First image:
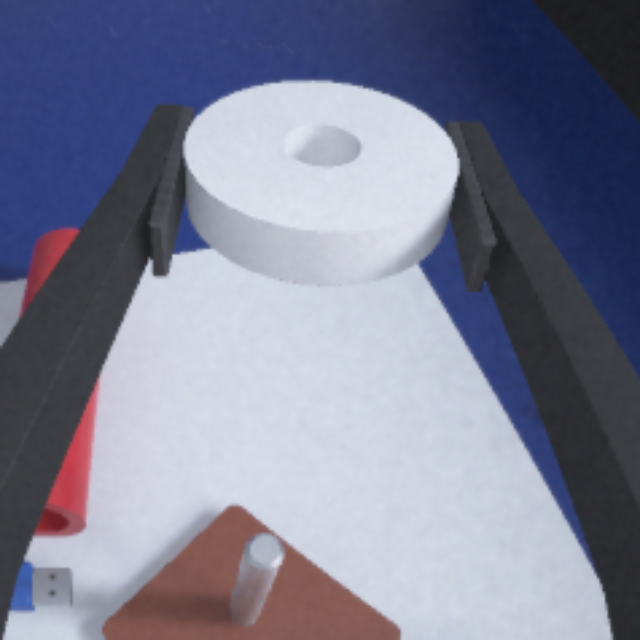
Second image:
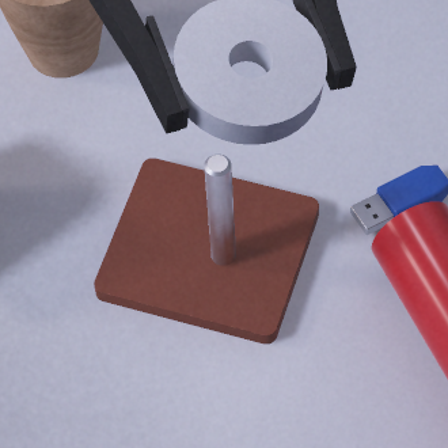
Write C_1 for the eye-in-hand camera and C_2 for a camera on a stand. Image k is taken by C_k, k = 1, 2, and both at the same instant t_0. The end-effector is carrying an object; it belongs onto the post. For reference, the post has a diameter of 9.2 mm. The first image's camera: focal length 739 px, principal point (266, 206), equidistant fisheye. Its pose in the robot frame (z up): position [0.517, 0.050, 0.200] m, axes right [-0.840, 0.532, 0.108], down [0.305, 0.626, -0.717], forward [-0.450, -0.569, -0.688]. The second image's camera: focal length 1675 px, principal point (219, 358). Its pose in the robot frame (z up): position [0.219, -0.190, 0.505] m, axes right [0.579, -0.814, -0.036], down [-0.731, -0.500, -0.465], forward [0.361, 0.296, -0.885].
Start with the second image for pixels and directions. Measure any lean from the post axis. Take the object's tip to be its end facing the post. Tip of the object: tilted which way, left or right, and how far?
6.2° to the left

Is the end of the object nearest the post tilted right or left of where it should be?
left

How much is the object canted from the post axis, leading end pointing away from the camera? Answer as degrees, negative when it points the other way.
+4.6

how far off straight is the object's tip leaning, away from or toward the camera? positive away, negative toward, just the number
+4.6°

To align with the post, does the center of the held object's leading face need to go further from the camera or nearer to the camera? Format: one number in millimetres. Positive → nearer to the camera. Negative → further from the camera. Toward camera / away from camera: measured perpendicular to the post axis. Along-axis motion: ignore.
-28

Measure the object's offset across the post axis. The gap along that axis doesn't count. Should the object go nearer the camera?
No

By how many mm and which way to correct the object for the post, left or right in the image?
11 mm left
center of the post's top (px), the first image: (264, 549)
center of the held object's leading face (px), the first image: (317, 197)
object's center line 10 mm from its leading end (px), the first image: (322, 146)
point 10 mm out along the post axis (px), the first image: (269, 535)
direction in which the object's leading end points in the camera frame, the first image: [-0.03, 0.79, 0.61]
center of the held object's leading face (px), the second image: (247, 79)
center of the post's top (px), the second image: (217, 163)
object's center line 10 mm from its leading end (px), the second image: (250, 60)
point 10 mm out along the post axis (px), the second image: (216, 146)
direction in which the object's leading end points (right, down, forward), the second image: [-0.08, 0.40, 0.92]
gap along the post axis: 83 mm
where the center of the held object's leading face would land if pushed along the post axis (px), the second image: (252, 233)
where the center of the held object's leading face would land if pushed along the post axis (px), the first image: (264, 437)

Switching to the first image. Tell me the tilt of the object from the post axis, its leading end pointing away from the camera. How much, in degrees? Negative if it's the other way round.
-5.3

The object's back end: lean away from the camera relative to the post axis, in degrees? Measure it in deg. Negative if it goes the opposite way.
+5.3
